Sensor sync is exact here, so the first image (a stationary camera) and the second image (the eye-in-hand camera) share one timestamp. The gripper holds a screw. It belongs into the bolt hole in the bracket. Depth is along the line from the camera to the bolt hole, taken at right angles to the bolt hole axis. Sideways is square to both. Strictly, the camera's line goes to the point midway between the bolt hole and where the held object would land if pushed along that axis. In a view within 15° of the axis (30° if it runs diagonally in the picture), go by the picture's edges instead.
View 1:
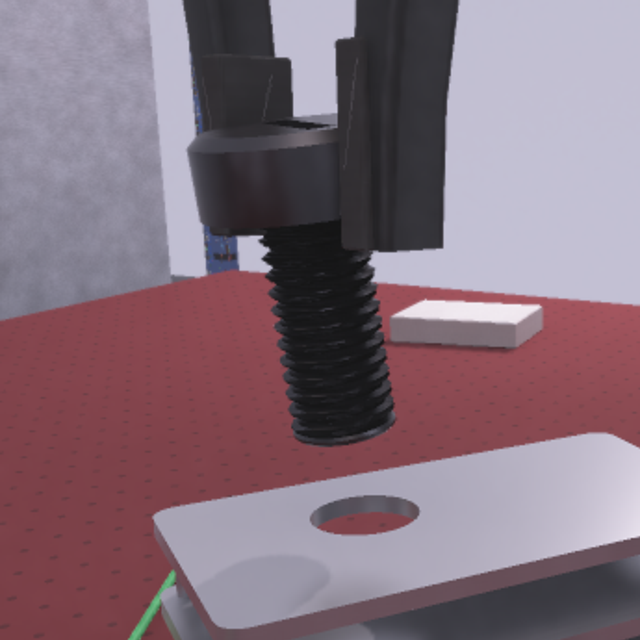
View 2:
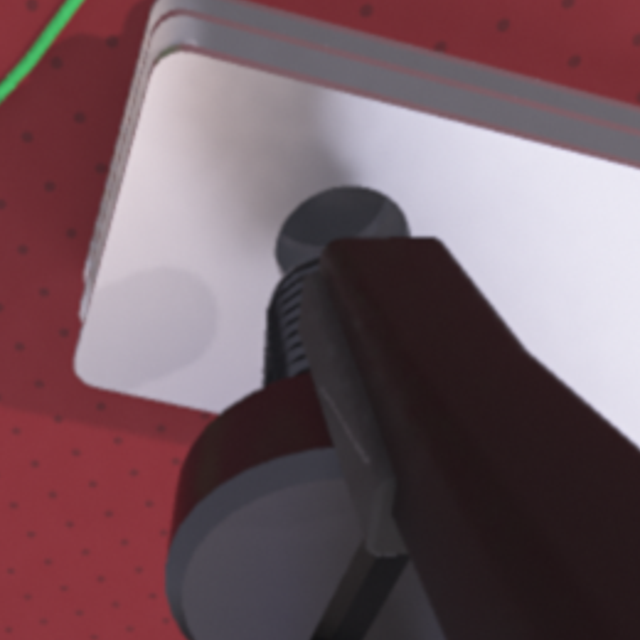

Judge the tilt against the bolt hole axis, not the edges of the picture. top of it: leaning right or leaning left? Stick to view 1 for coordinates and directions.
left

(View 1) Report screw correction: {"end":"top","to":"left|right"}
{"end":"top","to":"right"}

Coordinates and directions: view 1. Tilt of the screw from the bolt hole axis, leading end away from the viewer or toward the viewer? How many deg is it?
2° away

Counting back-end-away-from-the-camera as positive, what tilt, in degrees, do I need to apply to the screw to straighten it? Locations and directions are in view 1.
2 degrees

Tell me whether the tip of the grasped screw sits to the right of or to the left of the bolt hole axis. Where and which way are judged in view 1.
Left

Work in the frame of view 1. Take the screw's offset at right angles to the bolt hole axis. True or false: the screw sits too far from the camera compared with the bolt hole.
False

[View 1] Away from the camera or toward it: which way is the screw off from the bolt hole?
toward
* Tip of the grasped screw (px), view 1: (345, 428)
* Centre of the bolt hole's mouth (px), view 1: (365, 514)
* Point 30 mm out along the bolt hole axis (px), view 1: (358, 365)
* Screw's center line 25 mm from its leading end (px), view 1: (325, 301)
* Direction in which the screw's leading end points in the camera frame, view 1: [0.09, 0.95, 0.28]
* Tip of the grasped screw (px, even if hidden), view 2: (335, 310)
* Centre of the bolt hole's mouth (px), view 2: (342, 248)
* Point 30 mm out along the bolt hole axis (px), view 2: (373, 357)
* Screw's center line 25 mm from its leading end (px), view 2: (341, 414)
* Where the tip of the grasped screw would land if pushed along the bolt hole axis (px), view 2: (319, 248)
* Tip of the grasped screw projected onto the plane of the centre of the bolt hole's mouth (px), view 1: (350, 519)
